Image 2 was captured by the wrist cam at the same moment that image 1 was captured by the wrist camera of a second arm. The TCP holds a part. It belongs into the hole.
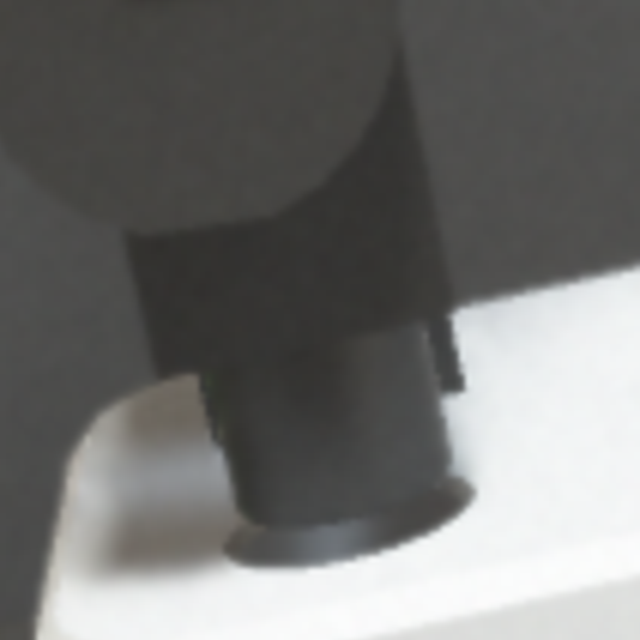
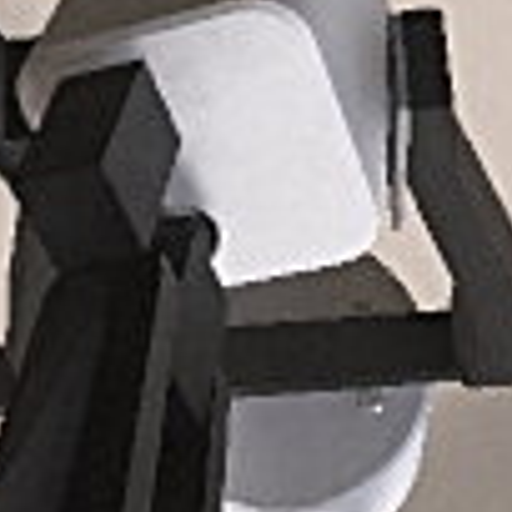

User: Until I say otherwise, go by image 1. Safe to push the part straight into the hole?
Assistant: Yes. It's lined up and straight, so slide it straight in.
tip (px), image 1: [346, 488]
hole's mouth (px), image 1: [349, 519]
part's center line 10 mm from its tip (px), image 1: [284, 211]
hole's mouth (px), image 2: [183, 234]
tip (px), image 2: [182, 240]
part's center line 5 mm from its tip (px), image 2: [175, 266]
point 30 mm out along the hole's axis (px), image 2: [130, 415]
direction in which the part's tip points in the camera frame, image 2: [0.07, -0.64, 0.77]
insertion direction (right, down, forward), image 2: [0.07, -0.64, 0.77]
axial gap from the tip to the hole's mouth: 1.1 mm
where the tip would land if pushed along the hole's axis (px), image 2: [184, 234]
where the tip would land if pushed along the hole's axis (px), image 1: [353, 518]
